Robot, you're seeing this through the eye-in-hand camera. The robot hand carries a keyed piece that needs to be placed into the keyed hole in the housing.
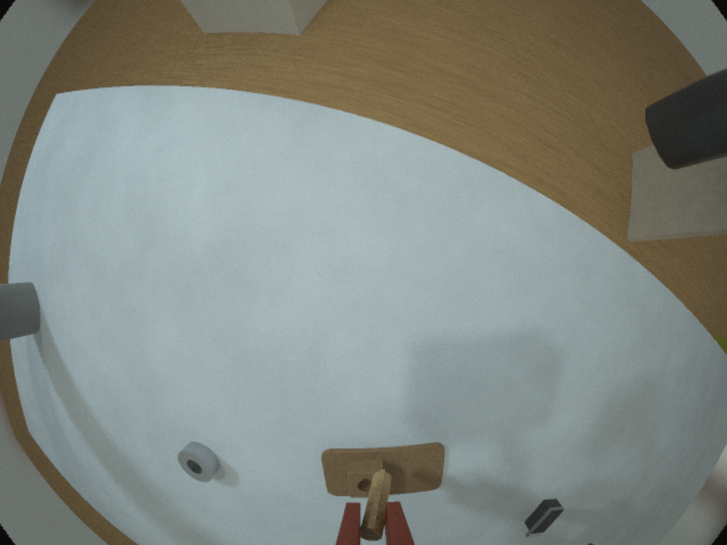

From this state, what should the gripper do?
Swing the keyed piece's back end 9° right, pivoting on its tip. Twist it 3° counterclockwise, as seen from its back end. Move the keyed piece 0.80 cm left and 1.41 cm farther from the camera. Then slide it straight in.
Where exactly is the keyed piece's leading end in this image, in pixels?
(382, 477)
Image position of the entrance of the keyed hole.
(366, 486)
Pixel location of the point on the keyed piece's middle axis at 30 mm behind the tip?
(373, 524)
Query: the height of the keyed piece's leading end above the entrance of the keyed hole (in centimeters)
0.77 cm
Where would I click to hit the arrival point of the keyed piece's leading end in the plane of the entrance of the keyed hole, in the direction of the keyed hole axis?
(381, 467)
